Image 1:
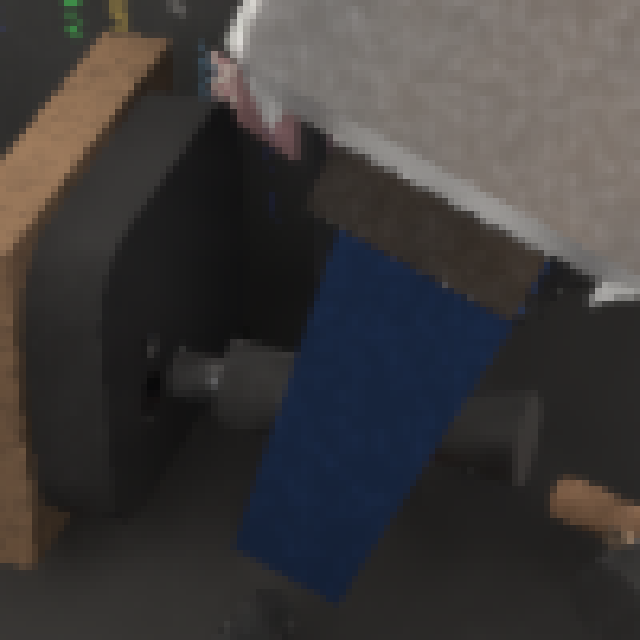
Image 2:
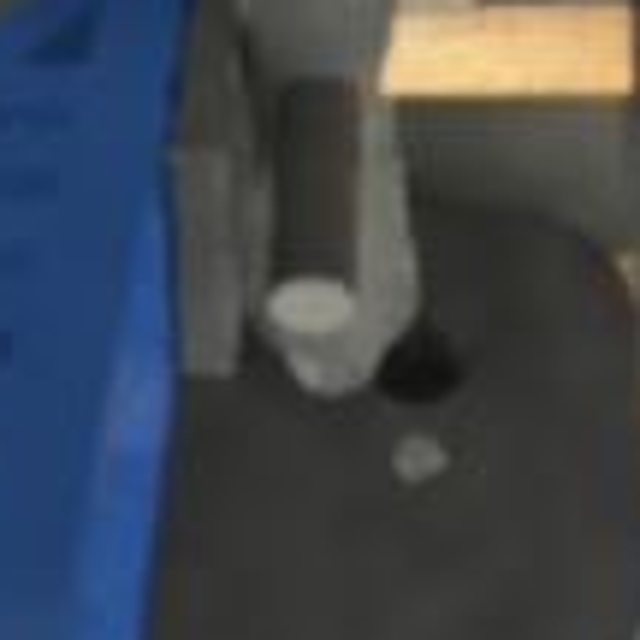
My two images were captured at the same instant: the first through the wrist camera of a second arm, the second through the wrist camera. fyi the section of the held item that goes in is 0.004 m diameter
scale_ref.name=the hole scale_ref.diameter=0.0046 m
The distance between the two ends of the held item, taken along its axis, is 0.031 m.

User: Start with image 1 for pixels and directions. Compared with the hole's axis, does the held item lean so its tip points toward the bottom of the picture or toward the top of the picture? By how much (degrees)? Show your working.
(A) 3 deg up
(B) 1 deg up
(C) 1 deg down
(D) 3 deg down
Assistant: Tip at (177, 372)
30 mm back along its center line: (511, 437)
If it were straight, that would be at (515, 418)
The difference has a component of 19.3 px toward the bottom of the picture
At about 11.97 px/mm, that's 19.3 / 11.97 = 1.6 mm
Its rear end leans asin(1.6 / 30) = 3° that way, so its tip points toward the top of the picture
Answer: A

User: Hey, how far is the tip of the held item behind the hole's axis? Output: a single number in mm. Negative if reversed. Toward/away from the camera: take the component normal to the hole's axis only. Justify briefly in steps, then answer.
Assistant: Image 1: tip at (177, 372), hole at (151, 397)
Image 2: tip at (334, 359), hole at (419, 364)
Let g be the gap along the axis, d the offset away from image 1's camera, and s the offset downward in image 1
s ≈ -2.4 mm
In image 1 it looks 1.9 mm out along the axis: 0.95 g + 0.31 d = 1.9
In image 2 it looks -3.9 mm across the axis (right is positive): -0.8 d + 0.61 s = -3.9
Solving: g = 1.0 mm, d = 3.0 mm
Answer: 3.0
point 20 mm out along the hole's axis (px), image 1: (375, 428)
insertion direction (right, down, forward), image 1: [-0.95, -0.14, 0.29]
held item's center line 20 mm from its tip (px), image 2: (322, 69)
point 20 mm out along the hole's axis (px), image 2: (398, 91)
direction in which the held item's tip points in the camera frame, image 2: [0.01, 0.75, 0.66]
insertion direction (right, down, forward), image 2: [0.05, 0.73, 0.69]
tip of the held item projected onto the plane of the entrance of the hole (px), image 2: (336, 372)
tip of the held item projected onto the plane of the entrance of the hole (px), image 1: (165, 371)
